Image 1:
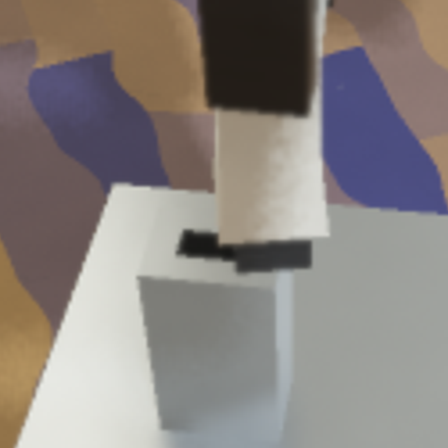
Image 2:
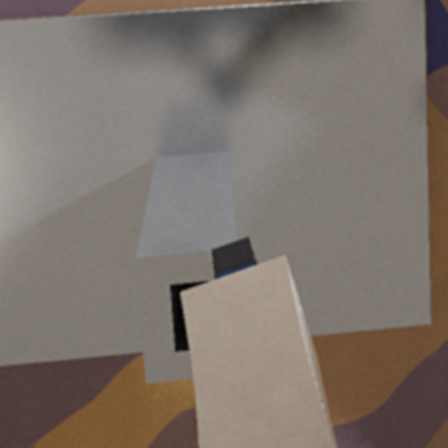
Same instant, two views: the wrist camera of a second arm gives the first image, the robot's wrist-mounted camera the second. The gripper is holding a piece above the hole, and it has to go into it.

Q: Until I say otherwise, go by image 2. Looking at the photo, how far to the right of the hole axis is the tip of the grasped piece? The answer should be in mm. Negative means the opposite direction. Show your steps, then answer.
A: Tip at (240, 275), hole at (191, 316)
Gap along the axis ≈ 6.5 mm
Pushed straight in, it lands at (238, 249)
Its miss has a component of 48.4 px right
Scale that way ≈ 6.65 px/mm
Offset = 48.4 / 6.65 = 7.3 mm
Answer: 7.3

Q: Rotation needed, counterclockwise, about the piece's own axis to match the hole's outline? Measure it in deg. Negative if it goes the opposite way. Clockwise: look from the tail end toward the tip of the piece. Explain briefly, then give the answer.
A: Across its tip, its midline runs from (223, 281) to (258, 268)
Matched to the hole, that would run from (222, 277) to (259, 272)
So it's rolled about 14° counterclockwise
Answer: -14

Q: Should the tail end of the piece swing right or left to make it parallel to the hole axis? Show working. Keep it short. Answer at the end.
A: Tip at (240, 275)
20 mm back along its center line: (261, 382)
If it were straight, that would be at (251, 383)
The difference has a component of 10.0 px right
At about 9.27 px/mm, that's 10.0 / 9.27 = 1.1 mm
Its tail end leans asin(1.1 / 20) = 3° that way, so its tip points left
Answer: left

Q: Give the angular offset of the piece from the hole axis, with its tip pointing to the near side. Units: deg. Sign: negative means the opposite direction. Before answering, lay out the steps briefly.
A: If it were straight, the piece would be seen about 32° from end-on
It's seen about 32° from end-on
Its tail end leans 32 - 32 = 0°
Answer: 0

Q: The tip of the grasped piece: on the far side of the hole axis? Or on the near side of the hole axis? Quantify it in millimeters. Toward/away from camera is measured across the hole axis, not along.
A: 10.4 mm to the near side

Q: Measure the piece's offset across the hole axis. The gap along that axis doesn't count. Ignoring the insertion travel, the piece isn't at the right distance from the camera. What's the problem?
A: It's too close to the camera.

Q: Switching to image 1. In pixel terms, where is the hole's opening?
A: (215, 246)

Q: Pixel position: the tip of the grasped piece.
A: (272, 257)

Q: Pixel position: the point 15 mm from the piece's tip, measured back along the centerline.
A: (269, 180)

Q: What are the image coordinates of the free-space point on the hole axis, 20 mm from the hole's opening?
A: (206, 141)

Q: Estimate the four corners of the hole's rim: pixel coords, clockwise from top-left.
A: (182, 229), (255, 236), (248, 263), (174, 256)

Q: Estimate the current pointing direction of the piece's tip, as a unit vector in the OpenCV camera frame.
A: [0.00, 0.62, 0.78]

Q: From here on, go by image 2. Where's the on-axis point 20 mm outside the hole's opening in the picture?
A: (187, 426)

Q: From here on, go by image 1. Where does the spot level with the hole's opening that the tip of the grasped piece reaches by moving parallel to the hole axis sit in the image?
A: (273, 289)
